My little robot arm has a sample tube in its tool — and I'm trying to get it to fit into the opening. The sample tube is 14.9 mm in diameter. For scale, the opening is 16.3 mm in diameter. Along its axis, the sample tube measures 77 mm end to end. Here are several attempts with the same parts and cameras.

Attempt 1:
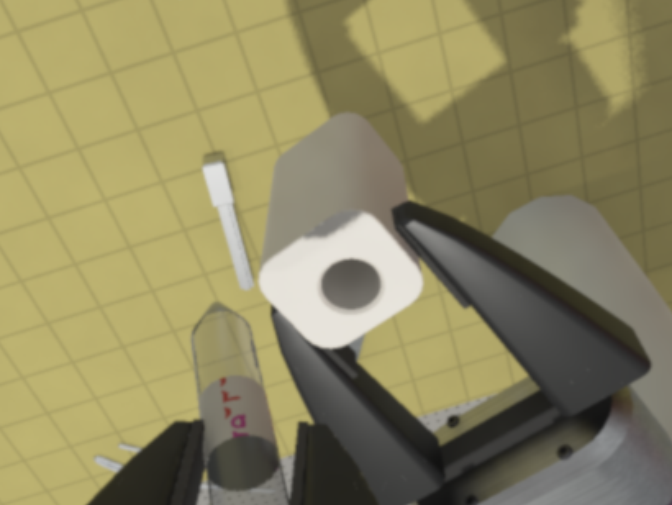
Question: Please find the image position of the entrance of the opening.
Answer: (351, 286)
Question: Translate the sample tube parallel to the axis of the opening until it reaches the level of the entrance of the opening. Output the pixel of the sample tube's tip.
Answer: (221, 285)

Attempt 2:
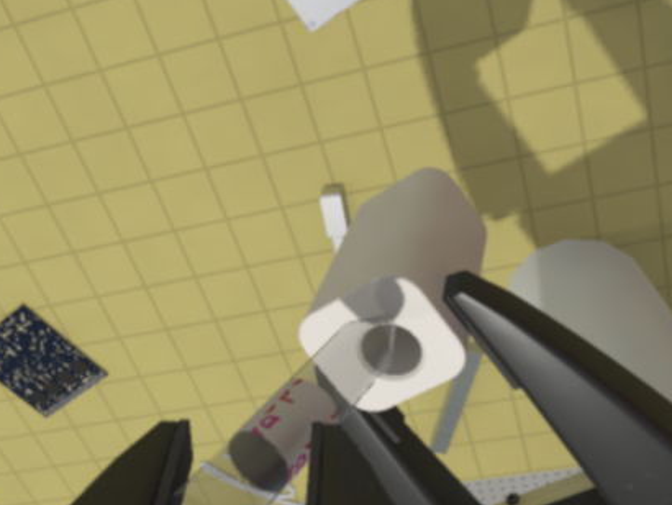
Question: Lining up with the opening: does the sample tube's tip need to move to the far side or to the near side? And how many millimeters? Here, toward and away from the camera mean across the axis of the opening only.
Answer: far side, 10.7 mm
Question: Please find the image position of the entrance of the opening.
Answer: (390, 352)
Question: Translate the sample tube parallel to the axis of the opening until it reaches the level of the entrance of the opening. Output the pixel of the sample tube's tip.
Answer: (390, 316)

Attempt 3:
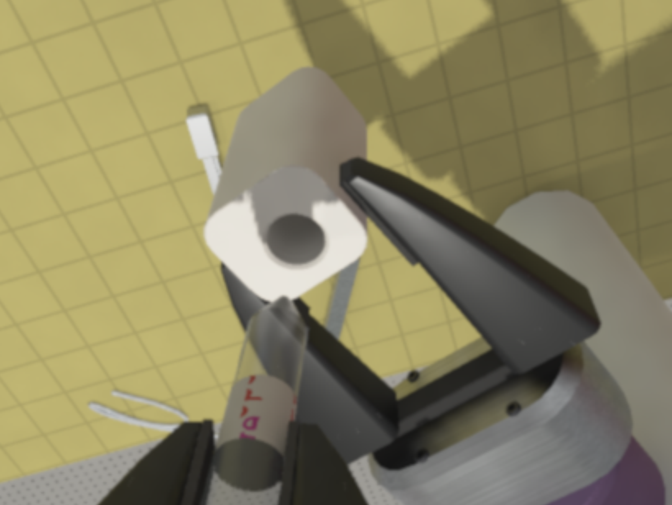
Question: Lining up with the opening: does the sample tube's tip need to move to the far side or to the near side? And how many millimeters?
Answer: near side, 6.7 mm
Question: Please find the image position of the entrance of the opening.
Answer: (295, 242)
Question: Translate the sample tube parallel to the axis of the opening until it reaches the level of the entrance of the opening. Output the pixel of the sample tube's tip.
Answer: (289, 261)
